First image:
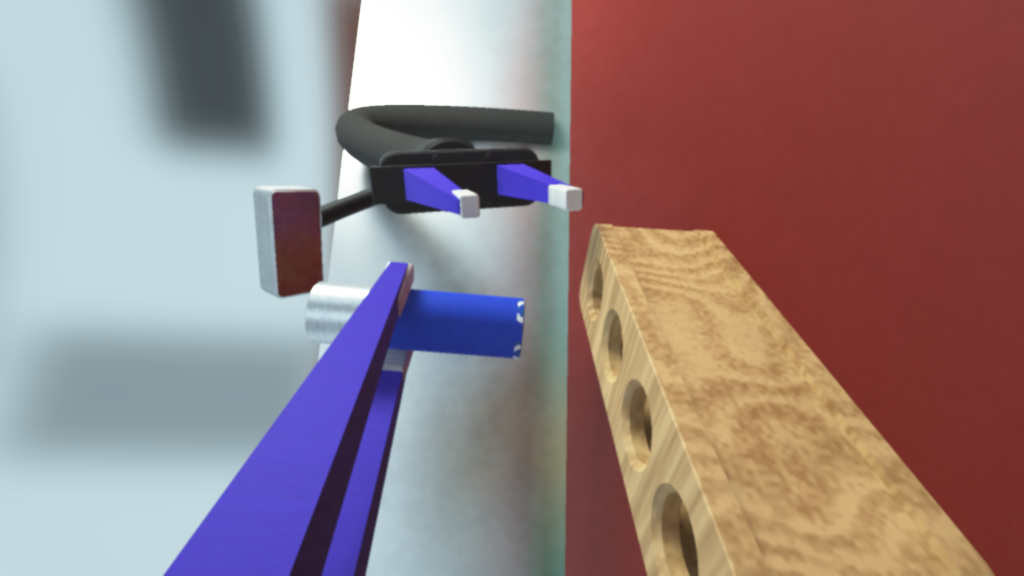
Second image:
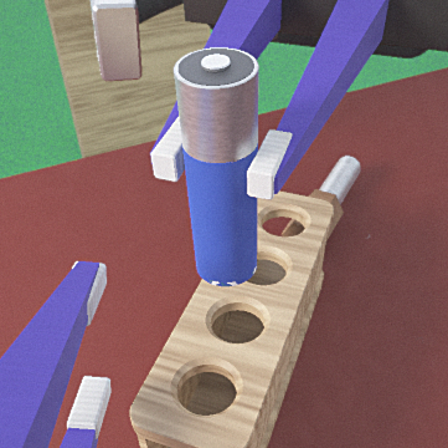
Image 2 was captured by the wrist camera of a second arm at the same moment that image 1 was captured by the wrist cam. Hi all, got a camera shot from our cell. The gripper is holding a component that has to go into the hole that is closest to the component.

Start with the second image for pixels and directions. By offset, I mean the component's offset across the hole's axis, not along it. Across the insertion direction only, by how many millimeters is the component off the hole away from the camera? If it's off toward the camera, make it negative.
-3 mm
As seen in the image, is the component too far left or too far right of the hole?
Too far left
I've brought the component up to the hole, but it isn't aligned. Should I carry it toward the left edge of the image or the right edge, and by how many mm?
The right edge, 4 mm
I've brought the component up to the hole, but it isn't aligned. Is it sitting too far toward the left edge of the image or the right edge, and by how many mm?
The left edge, 4 mm
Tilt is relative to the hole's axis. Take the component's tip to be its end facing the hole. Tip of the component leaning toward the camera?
No
